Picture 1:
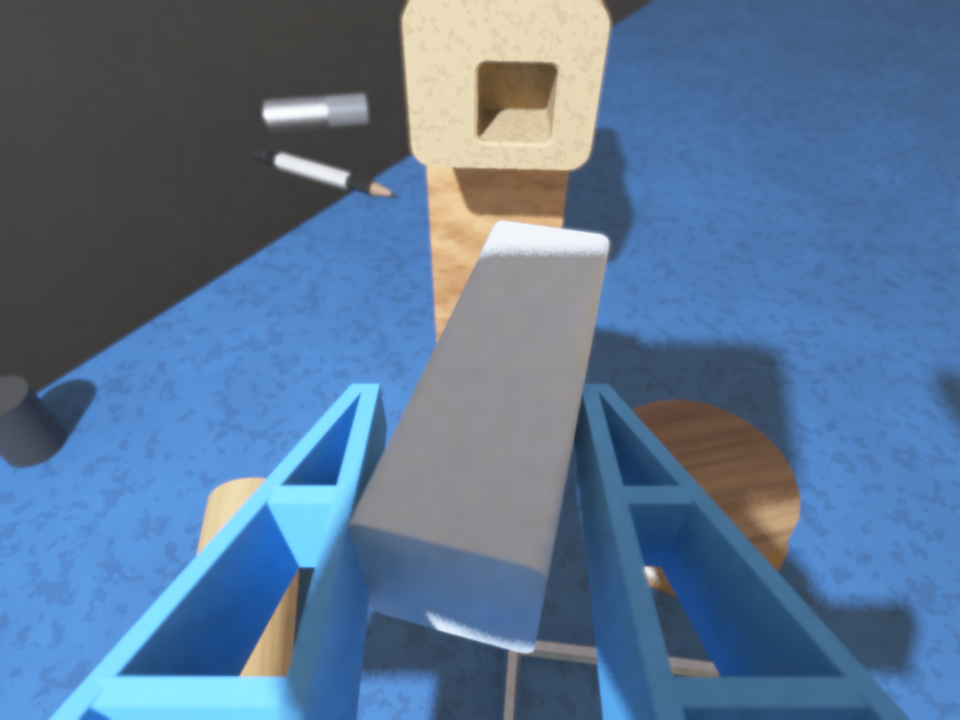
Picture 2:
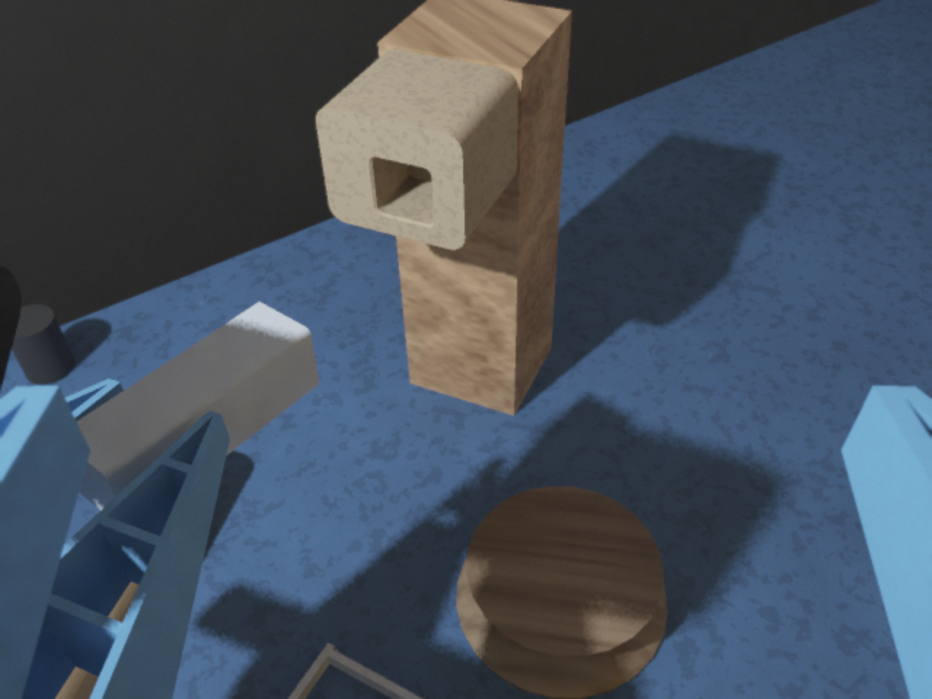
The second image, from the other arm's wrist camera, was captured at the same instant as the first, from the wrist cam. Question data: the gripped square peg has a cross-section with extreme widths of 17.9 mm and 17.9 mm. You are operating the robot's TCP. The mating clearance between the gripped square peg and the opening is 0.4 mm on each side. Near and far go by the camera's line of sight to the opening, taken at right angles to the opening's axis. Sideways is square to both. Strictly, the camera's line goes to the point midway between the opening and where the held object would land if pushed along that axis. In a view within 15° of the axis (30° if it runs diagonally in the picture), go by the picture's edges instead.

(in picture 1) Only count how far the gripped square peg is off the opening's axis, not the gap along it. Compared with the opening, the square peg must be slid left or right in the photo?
Left
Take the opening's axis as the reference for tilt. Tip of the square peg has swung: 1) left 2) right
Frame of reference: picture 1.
2
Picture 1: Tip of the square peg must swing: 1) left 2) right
1
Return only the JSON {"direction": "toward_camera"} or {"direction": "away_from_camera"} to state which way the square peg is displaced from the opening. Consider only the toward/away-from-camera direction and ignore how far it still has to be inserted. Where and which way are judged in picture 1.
{"direction": "away_from_camera"}
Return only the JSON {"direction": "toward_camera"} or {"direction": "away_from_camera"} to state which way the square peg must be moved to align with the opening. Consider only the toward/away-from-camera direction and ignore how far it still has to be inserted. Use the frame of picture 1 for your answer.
{"direction": "toward_camera"}
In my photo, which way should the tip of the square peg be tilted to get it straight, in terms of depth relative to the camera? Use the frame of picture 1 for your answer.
Toward the camera
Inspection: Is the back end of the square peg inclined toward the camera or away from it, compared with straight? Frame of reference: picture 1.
The back end is inclined 4° toward the camera.
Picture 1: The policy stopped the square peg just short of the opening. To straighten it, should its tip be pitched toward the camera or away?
Its tip should be pitched toward the camera.
